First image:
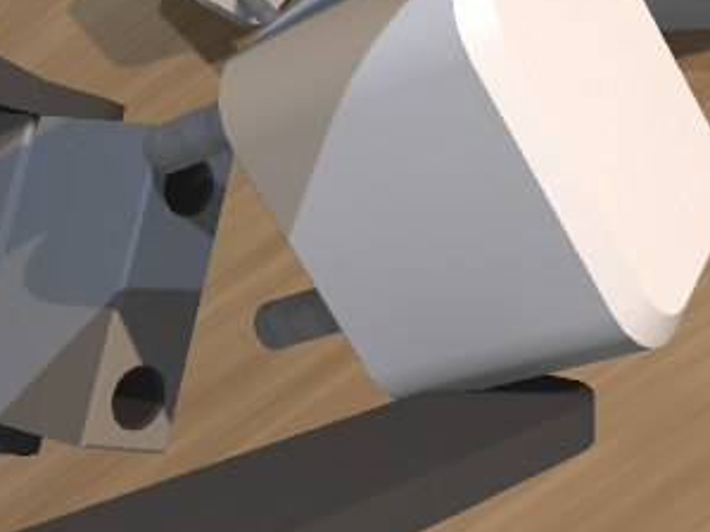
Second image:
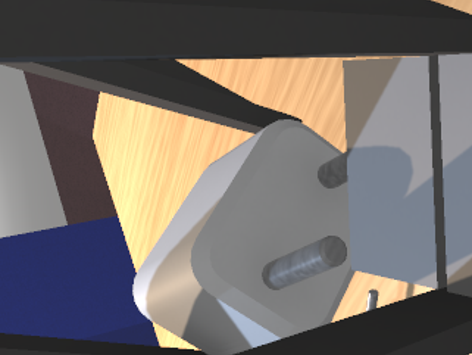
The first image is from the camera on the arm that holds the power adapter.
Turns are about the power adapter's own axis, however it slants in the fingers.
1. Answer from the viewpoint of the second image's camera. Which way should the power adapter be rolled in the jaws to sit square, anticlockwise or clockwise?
anticlockwise

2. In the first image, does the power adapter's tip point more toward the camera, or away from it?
away

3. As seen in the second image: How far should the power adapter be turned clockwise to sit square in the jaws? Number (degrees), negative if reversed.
-23.4
